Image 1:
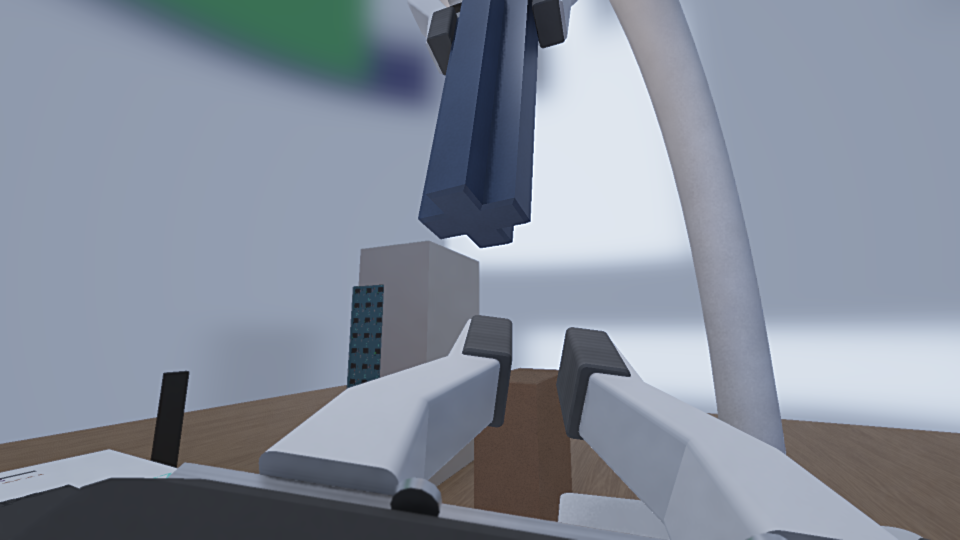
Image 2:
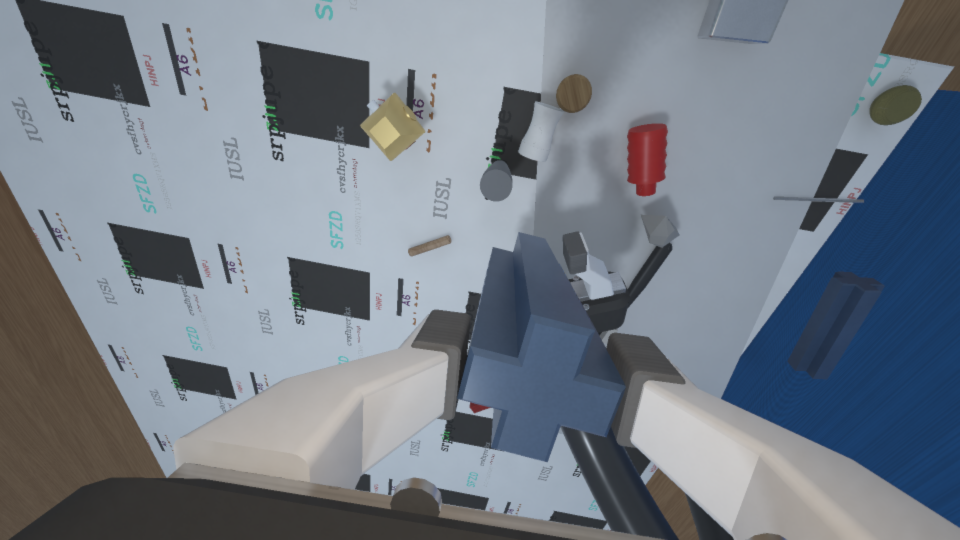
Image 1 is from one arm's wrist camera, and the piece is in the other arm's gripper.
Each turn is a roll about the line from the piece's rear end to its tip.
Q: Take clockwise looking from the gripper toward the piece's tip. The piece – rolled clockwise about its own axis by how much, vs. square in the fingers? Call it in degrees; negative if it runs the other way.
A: 8
